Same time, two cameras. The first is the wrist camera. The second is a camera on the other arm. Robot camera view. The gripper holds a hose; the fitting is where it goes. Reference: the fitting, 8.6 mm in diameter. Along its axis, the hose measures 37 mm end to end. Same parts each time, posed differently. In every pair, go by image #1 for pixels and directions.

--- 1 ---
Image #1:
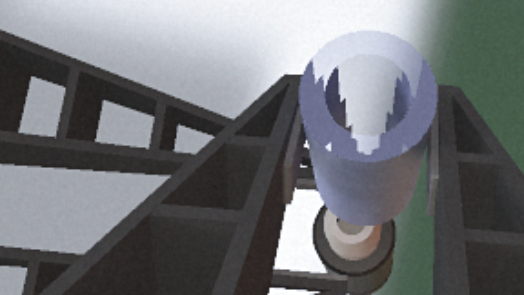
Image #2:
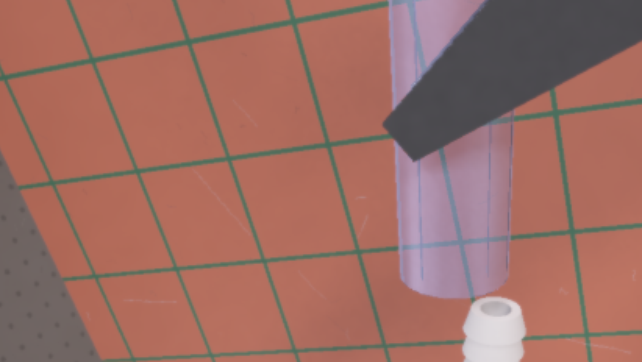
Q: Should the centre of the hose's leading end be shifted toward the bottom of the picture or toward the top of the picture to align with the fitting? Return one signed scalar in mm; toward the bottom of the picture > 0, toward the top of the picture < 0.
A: 6
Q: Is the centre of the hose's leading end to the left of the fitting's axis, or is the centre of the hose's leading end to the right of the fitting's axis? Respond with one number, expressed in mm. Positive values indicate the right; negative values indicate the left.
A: 2
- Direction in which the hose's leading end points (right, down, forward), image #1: [0.01, 0.40, 0.92]

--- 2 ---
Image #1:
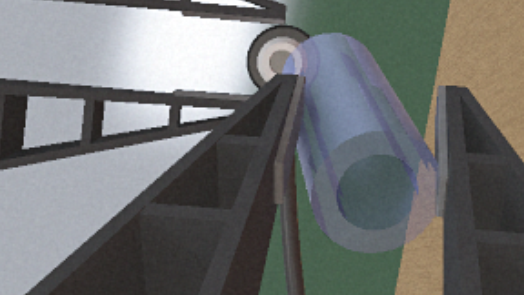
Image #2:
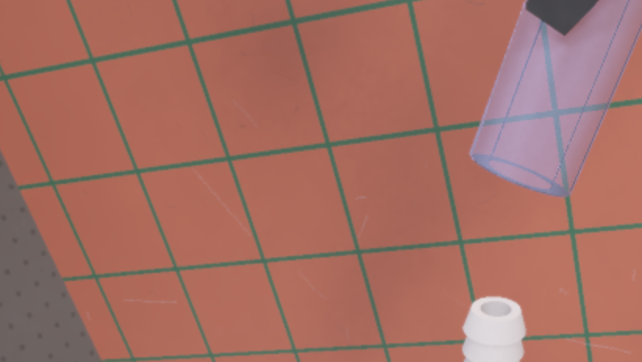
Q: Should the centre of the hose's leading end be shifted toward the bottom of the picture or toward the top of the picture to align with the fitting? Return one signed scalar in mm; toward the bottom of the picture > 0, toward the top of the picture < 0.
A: -2
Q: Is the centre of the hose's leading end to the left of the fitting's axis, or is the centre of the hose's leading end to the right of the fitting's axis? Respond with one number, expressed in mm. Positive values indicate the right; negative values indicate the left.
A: 7
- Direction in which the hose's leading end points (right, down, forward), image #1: [-0.16, -0.27, 0.95]

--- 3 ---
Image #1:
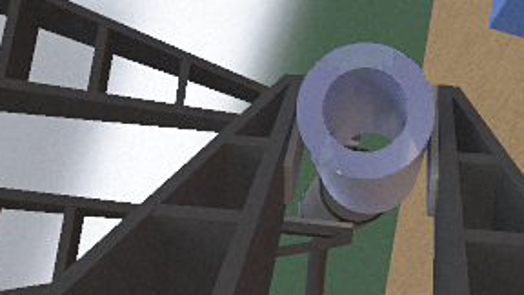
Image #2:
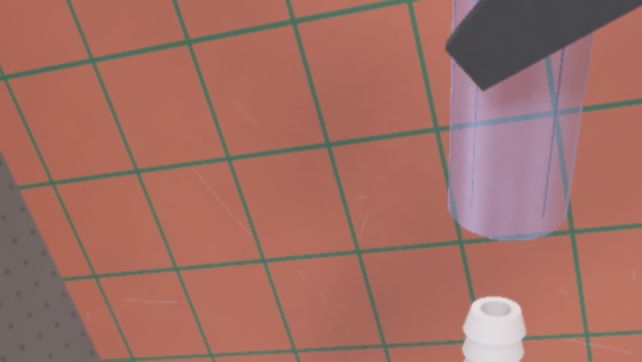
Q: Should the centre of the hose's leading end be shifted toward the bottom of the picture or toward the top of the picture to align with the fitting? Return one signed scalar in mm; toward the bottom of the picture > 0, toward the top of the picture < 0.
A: 0
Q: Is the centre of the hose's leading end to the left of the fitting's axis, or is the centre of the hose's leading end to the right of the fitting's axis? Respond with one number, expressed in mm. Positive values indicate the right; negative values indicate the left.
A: -2
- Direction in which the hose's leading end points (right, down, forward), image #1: [0.03, 0.31, 0.95]
